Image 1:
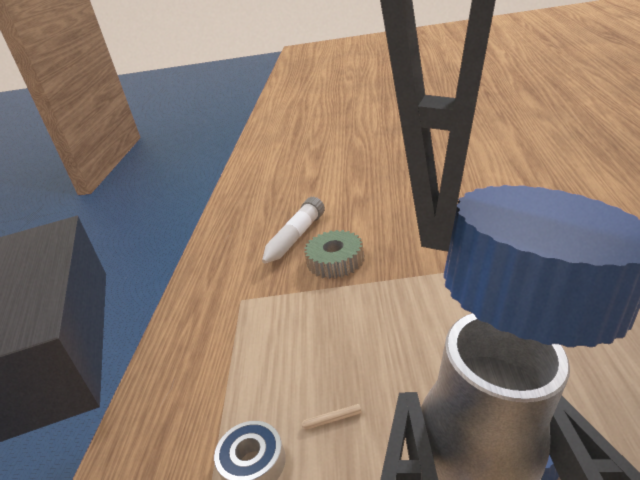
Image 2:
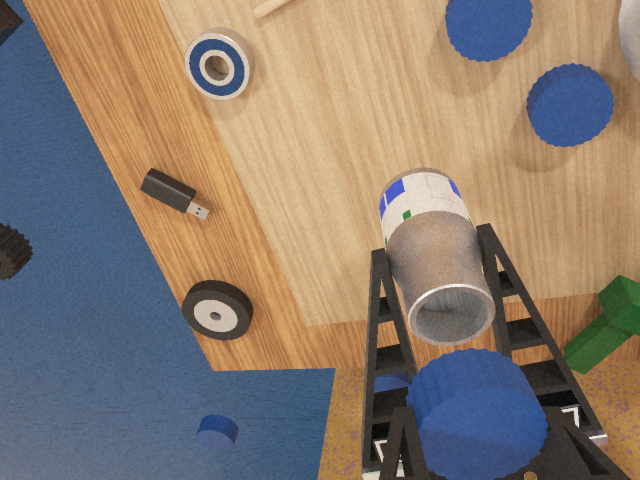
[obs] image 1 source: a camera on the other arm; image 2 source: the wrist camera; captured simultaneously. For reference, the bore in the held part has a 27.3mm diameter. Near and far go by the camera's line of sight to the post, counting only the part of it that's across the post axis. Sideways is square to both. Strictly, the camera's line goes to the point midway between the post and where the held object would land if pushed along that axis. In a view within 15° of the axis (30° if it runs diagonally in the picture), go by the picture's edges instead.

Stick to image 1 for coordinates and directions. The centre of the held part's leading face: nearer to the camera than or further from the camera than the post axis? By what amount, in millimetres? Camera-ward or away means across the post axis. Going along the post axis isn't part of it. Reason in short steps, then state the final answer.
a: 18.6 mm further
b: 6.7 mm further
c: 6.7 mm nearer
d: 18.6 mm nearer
Image 1: leading end at (533, 291), post at (506, 350)
Image 2: leading end at (465, 395), post at (451, 317)
Let g be the gap along the axis, d the offset away from image 1's camera, and s the offset to the right in image 1
s ≈ 1.5 mm
In image 1 it looks 12.0 mm out along the axis: 0.72 g + 0.7 d - 0.01 s = 12.0
In image 2 it looks 21.4 mm out along the axis: 0.73 g - 0.58 d + 0.36 s = 21.4
Solving: g = 23.2 mm, d = -6.7 mm
Answer: c
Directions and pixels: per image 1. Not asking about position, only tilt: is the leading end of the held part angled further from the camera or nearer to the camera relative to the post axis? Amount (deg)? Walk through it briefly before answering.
If it were straight, the held part would be seen about 52° from end-on
It's seen about 62° from end-on
Its rear end leans 62 - 52 = 10° further from the camera, so its leading end points nearer to the camera
Answer: nearer, 10 deg
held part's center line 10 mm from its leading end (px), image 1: (547, 243)
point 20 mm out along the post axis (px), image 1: (527, 282)
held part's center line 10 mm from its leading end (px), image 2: (476, 423)
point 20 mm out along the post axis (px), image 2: (466, 370)
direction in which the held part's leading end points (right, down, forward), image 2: [-0.01, -0.45, 0.89]
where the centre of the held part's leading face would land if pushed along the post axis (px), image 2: (448, 333)
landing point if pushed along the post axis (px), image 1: (507, 374)
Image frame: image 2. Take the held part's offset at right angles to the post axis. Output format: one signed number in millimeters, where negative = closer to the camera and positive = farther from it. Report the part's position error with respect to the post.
6.4
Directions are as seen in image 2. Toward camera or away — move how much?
6.4 mm toward the camera.
